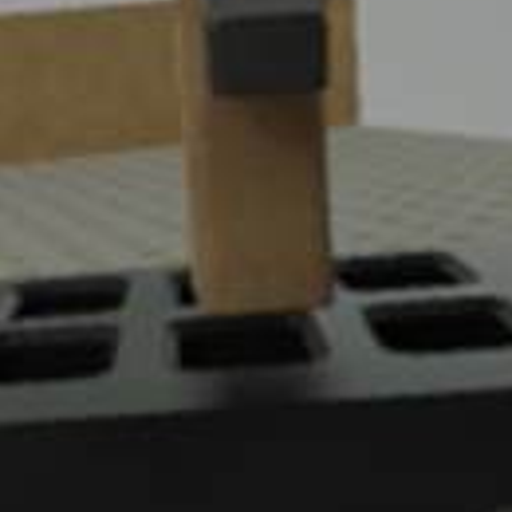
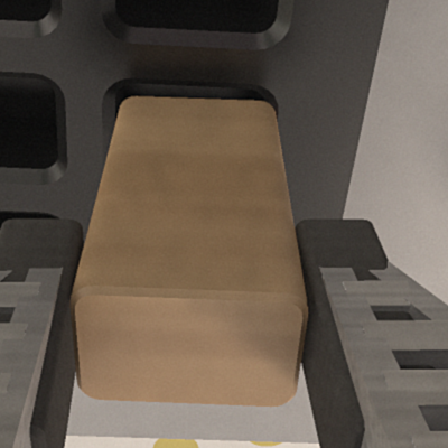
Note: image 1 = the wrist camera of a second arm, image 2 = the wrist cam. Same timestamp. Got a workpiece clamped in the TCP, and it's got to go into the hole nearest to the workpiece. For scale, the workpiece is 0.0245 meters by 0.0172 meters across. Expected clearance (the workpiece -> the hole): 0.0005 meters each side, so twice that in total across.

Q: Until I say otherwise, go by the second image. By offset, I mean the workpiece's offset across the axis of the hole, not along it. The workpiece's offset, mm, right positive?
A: 1.3 mm
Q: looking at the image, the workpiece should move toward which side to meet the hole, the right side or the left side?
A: the left side
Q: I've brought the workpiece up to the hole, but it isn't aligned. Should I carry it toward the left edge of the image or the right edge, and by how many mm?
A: The left edge, 1.3 mm
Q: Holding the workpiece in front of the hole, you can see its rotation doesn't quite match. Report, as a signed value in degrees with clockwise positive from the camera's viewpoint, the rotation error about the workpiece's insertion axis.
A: -2 degrees
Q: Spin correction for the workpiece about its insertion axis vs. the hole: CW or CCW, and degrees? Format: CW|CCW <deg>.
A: CW 2
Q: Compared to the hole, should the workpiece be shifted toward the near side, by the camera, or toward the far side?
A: Toward the far side, 2.7 mm.
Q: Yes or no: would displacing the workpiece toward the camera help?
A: No
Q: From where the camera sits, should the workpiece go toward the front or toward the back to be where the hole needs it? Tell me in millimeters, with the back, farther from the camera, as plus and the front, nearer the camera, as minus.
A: +2.7 mm
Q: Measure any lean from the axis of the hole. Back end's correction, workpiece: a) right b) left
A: a
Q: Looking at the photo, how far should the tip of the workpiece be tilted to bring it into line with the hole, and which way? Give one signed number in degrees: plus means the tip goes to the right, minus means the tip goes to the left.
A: -2°
